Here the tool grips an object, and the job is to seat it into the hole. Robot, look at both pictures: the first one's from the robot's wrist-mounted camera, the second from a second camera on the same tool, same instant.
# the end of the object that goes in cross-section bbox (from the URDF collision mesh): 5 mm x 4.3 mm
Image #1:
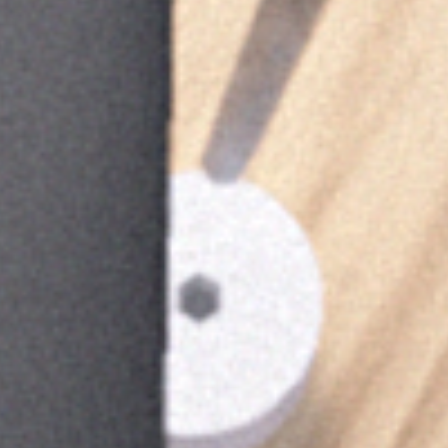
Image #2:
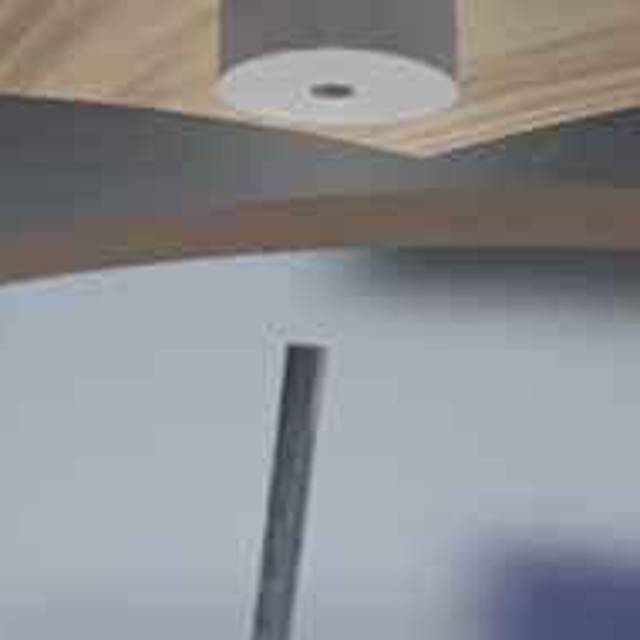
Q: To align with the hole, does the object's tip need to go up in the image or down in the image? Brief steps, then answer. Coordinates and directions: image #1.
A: Tip at [223, 164], hole at [199, 297]
Gap along the axis ≈ 30.9 mm
Pushed straight in, it lands at [221, 255]
Its miss has a component of 43.0 px up in the image
Scale that way ≈ 9.33 px/mm
Offset = 43.0 / 9.33 = 4.6 mm
Final answer: Down
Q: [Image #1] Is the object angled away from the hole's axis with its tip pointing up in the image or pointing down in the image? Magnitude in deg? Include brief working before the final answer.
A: Tip at [223, 164]
30 mm back along its center line: [264, 67]
If it were straight, that would be at [226, 50]
The difference has a component of 16.3 px down in the image
At about 11.46 px/mm, that's 16.3 / 11.46 = 1.4 mm
Its back end leans asin(1.4 / 30) = 3° that way, so its tip points up in the image
Final answer: Up, 3 deg
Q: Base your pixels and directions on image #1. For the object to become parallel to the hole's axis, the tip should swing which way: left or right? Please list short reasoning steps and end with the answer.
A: Tip at [223, 164]
30 mm back along its center line: [264, 67]
If it were straight, that would be at [226, 50]
The difference has a component of 37.8 px right
At about 11.99 px/mm, that's 37.8 / 11.99 = 3.2 mm
Its back end leans asin(3.2 / 30) = 6° that way, so its tip points left
Final answer: Right
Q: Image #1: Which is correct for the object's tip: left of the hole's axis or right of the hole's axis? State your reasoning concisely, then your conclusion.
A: Tip at [223, 164], hole at [199, 297]
Gap along the axis ≈ 30.9 mm
Pushed straight in, it lands at [221, 255]
Its miss has a component of 20.9 px right
Scale that way ≈ 9.18 px/mm
Offset = 20.9 / 9.18 = 2.3 mm
Final answer: Right
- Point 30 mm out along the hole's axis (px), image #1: [198, 215]
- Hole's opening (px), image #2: [332, 91]
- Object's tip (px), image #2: [307, 345]
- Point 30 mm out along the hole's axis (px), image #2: [330, 335]
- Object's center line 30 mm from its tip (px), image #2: [277, 591]
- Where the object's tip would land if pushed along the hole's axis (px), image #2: [309, 102]
